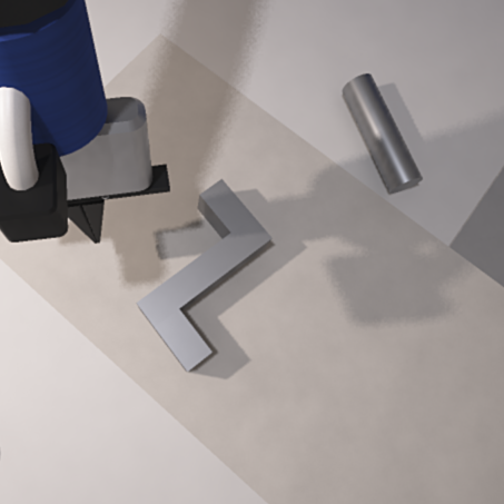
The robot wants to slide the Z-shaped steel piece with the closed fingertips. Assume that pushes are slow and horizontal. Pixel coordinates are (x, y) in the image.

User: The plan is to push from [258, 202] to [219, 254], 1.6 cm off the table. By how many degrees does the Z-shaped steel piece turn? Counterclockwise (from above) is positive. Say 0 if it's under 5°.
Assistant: 0
